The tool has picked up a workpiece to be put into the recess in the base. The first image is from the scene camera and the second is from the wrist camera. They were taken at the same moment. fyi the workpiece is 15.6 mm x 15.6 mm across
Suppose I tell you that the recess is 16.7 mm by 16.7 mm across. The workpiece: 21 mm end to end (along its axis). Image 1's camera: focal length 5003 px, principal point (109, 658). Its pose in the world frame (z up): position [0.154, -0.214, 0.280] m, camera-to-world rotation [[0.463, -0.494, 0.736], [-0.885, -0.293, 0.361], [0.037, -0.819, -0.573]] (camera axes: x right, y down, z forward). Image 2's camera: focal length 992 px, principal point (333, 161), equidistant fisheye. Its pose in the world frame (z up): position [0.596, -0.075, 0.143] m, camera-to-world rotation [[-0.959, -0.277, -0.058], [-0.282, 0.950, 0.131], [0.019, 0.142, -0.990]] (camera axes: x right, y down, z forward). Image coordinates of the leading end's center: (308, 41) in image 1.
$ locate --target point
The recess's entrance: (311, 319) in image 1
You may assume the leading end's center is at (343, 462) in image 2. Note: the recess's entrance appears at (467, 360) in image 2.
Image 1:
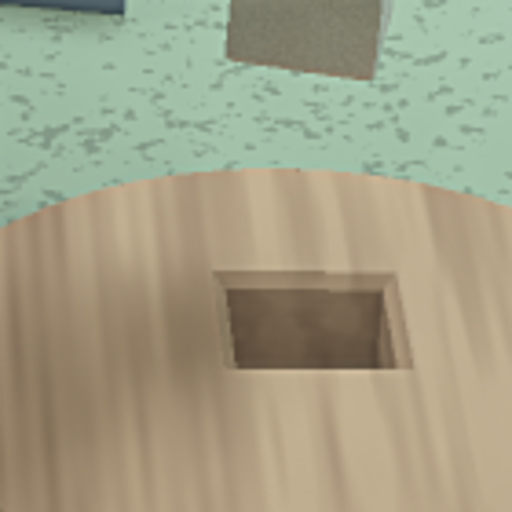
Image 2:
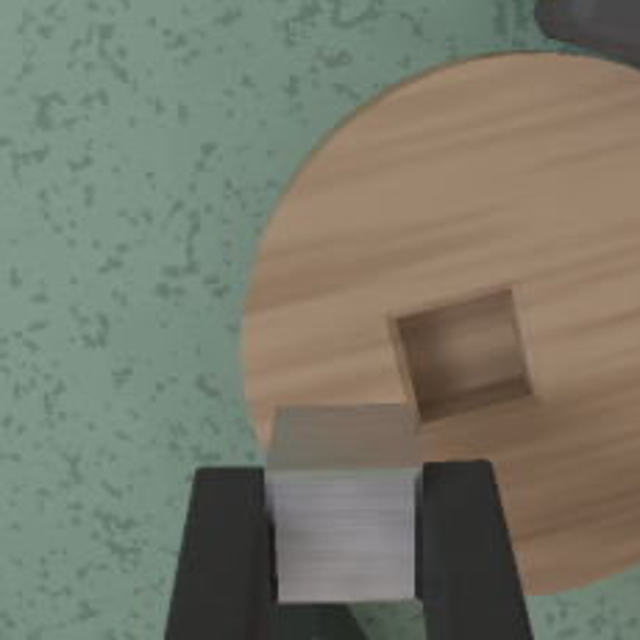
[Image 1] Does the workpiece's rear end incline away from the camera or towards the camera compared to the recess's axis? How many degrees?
1° away
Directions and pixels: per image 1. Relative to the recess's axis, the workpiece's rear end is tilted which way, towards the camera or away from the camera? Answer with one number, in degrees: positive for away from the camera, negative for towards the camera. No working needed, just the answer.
1
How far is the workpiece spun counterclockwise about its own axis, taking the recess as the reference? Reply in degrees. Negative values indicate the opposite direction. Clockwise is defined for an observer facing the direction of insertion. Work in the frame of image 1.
-13
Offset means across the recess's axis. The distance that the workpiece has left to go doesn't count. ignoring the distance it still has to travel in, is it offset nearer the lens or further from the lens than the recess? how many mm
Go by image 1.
further from the lens, 18 mm
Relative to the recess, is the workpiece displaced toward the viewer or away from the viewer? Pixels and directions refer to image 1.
Away from the viewer
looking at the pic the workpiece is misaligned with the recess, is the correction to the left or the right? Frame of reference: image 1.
to the right
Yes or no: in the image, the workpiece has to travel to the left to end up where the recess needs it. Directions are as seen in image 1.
No
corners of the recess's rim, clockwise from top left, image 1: (225, 277), (384, 278), (399, 362), (237, 361)
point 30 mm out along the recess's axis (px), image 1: (329, 62)
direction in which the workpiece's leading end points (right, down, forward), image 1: [-0.08, 0.83, 0.56]
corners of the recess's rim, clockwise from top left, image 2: (396, 321), (513, 291), (535, 398), (422, 427)
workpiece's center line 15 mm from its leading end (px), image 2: (344, 518)
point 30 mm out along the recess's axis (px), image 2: (506, 449)
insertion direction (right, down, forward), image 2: [-0.02, -0.14, 0.99]
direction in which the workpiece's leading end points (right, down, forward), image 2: [0.00, -0.11, 0.99]
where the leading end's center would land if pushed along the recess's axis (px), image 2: (339, 394)
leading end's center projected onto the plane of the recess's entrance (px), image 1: (295, 229)
